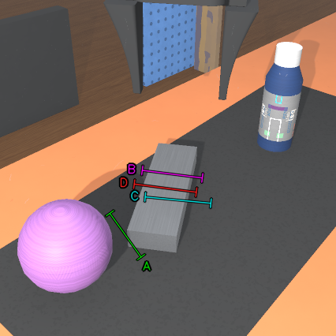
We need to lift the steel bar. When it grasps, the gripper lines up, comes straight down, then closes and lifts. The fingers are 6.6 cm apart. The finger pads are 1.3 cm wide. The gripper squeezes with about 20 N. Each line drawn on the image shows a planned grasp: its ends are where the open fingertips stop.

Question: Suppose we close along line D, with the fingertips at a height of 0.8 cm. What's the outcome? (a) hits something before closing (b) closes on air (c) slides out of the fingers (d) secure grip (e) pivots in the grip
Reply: d
